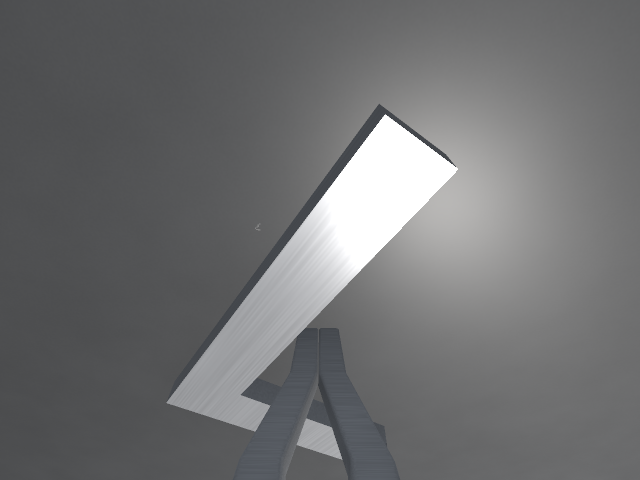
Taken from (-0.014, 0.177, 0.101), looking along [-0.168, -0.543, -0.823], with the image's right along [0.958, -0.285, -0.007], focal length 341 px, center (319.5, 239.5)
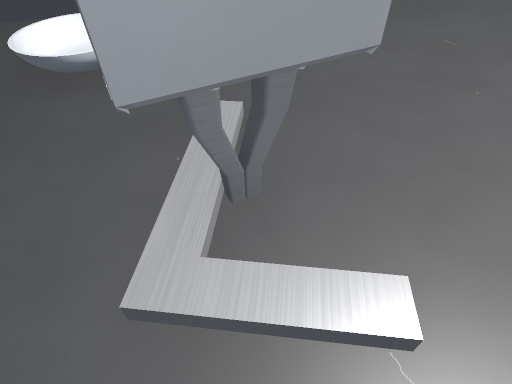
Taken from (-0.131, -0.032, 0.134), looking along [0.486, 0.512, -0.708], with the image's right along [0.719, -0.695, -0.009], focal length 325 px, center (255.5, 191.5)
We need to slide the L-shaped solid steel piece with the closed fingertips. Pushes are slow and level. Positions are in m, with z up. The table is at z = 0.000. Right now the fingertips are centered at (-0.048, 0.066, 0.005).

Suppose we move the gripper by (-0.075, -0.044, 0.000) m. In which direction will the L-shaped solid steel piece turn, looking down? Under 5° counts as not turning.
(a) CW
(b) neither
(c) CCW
b

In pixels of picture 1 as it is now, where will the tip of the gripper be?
(207, 415)

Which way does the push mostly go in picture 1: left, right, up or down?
left

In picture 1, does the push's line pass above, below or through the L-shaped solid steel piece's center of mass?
Through it

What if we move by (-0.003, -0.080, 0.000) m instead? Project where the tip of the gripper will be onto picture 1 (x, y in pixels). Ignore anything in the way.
(355, 429)
